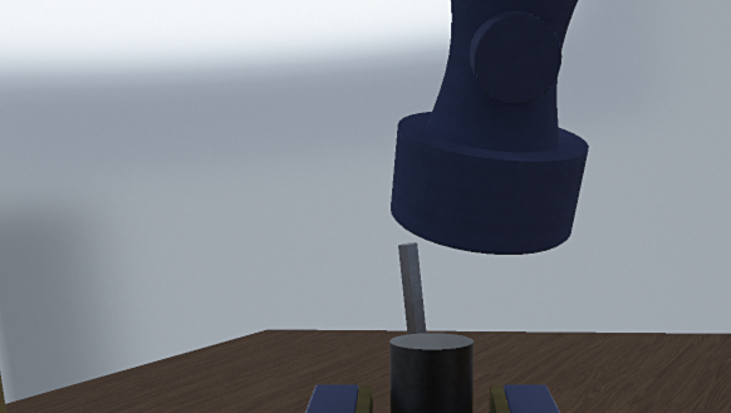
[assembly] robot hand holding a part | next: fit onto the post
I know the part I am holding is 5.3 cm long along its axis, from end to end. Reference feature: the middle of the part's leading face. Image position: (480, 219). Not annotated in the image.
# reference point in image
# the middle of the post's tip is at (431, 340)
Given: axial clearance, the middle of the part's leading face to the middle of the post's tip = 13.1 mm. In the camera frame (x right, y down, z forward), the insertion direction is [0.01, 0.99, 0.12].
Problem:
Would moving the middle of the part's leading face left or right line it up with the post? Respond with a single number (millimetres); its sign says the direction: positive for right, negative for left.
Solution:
-5
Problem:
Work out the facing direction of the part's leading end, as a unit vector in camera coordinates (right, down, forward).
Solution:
[-0.09, 0.89, 0.44]
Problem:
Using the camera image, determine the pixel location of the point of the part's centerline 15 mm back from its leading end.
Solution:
(504, 51)
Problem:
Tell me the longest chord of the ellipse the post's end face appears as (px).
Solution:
83 px
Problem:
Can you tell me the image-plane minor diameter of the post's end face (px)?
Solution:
16 px
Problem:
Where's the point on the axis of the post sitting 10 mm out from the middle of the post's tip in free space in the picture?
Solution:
(431, 247)
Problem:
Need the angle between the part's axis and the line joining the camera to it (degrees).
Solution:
70 degrees
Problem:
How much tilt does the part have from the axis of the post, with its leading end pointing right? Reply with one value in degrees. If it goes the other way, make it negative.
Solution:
-7
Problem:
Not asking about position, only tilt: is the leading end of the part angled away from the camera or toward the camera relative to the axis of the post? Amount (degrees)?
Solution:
Away, 19 degrees
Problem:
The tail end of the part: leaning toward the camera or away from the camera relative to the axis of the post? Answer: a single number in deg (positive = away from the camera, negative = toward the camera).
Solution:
-19
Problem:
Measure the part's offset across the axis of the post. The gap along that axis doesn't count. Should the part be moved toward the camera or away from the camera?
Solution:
away from the camera
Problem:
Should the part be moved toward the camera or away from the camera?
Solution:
away from the camera
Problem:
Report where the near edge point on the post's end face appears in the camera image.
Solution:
(430, 349)
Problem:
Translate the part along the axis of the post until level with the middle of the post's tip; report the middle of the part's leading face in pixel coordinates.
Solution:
(479, 358)
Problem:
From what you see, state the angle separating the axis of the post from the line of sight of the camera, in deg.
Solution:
79 degrees
